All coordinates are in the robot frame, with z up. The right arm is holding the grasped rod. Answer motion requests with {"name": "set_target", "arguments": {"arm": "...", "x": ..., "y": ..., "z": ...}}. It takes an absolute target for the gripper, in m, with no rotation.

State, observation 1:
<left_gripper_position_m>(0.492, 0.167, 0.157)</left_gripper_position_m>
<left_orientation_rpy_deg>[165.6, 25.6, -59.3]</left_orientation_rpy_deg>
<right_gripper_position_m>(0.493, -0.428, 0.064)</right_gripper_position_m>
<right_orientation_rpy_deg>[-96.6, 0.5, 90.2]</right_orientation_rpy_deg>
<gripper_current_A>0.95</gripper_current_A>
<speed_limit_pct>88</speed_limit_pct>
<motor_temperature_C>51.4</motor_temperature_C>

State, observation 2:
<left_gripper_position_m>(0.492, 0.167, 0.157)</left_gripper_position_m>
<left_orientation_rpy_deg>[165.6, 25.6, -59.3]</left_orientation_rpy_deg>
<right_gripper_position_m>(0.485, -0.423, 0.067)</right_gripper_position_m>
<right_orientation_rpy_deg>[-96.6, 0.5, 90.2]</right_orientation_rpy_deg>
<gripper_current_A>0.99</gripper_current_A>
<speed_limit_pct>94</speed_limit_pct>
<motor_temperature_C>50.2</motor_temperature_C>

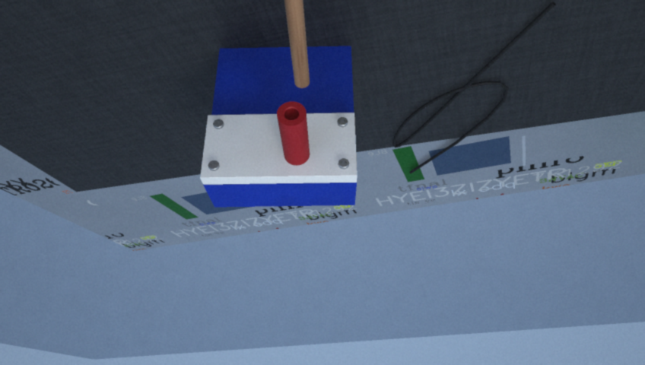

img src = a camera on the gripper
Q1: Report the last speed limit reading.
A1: 94%
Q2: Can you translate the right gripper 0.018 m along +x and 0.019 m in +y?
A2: {"name": "set_target", "arguments": {"arm": "right", "x": 0.503, "y": -0.404, "z": 0.067}}
